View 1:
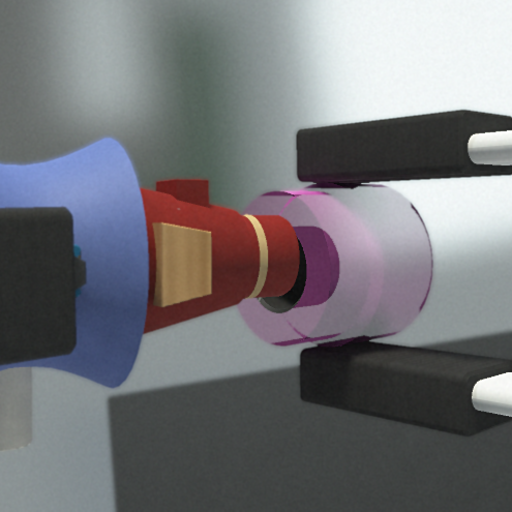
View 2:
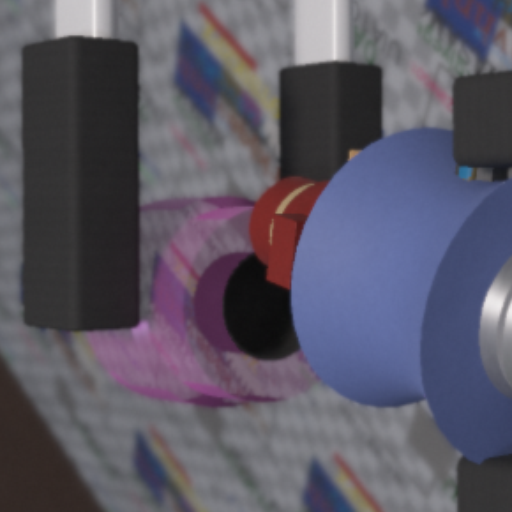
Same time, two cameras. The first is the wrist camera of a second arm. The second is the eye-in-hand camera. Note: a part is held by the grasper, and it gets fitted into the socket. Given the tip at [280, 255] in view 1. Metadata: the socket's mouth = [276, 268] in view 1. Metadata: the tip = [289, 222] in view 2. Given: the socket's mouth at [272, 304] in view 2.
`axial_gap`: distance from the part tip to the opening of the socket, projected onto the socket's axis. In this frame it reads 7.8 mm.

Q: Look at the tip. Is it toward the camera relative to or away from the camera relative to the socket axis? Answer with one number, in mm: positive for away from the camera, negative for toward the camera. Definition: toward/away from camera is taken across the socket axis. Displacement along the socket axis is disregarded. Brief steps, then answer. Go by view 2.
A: View 2: tip at [289, 222], socket at [272, 304]
View 1: tip at [280, 255], socket at [276, 268]
Let g be the gap along the axis, d the offset away from view 2's camera, and s the offset downward in view 2
s ≈ -10.0 mm
In view 2 it looks 1.2 mm out along the axis: 0.55 g + 0.84 d + 0.04 s = 1.2
In view 1 it looks -0.7 mm out along the axis: 0.76 g + 0.09 d + 0.64 s = -0.7
Solving: g = 7.9 mm, d = -3.3 mm
=> -3.3
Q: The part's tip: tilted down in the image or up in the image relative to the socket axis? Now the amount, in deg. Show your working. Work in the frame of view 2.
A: Tip at [289, 222]
30 mm back along its center line: [447, 281]
If it were straight, that would be at [453, 220]
The difference has a component of 60.3 px down in the image
At about 9.53 px/mm, that's 60.3 / 9.53 = 6.3 mm
Its tail end leans asin(6.3 / 30) = 12° that way, so its tip points up in the image
=> 12° up
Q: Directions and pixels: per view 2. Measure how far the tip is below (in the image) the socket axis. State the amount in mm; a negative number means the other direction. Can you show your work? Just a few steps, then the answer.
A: Tip at [289, 222], socket at [272, 304]
Gap along the axis ≈ 7.8 mm
Pushed straight in, it lands at [253, 223]
Its miss has a component of 80.4 px up in the image
Scale that way ≈ 8.05 px/mm
Offset = 80.4 / 8.05 = 10.0 mm
=> -10.0
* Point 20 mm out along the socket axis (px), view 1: [166, 277]
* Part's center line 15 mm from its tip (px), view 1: [178, 259]
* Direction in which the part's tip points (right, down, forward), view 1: [0.80, 0.00, 0.59]
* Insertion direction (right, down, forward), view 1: [0.66, -0.01, 0.75]
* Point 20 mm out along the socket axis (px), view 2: [370, 310]
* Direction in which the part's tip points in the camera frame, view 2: [-0.72, -0.20, 0.67]
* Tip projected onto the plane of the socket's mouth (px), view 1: [320, 252]
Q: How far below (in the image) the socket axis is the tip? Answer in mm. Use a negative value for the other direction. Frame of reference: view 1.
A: -1.9
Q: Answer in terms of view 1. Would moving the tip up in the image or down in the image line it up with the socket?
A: Down
